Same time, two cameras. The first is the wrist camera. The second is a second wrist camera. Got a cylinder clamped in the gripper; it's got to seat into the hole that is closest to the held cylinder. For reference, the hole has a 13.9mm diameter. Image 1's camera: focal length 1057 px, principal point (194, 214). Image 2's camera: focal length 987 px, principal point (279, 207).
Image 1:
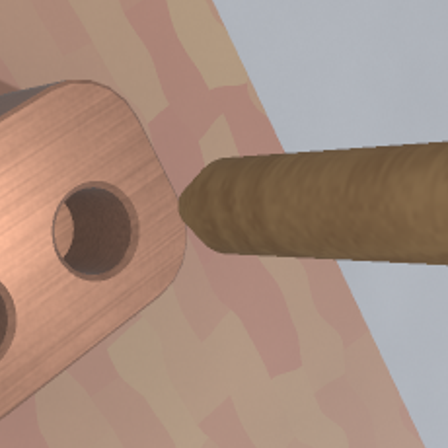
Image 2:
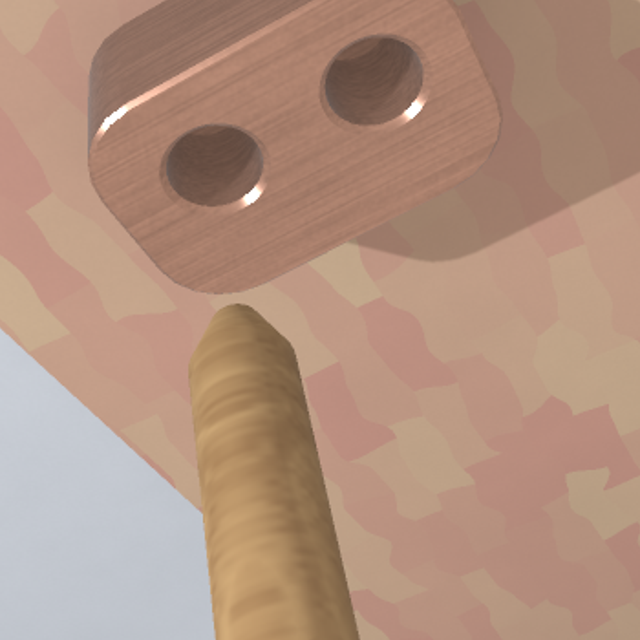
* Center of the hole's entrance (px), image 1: (96, 231)
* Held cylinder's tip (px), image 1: (195, 206)
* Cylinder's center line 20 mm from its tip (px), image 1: (289, 205)
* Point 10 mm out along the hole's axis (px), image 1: (129, 232)
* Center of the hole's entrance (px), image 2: (215, 171)
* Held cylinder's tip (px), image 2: (235, 321)
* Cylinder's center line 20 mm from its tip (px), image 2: (256, 450)
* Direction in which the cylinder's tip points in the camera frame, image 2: [-0.15, -0.59, 0.79]
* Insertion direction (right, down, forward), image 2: [-0.15, -0.59, 0.79]
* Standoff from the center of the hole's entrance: 27.2 mm
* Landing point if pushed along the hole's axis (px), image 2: (214, 192)
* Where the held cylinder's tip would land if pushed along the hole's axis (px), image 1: (97, 207)

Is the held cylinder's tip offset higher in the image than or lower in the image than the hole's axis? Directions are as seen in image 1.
Higher

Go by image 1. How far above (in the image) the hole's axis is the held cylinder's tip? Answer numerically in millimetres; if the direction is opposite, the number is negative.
+3.8

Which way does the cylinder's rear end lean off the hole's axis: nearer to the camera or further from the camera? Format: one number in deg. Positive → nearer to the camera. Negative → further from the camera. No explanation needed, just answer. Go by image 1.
0
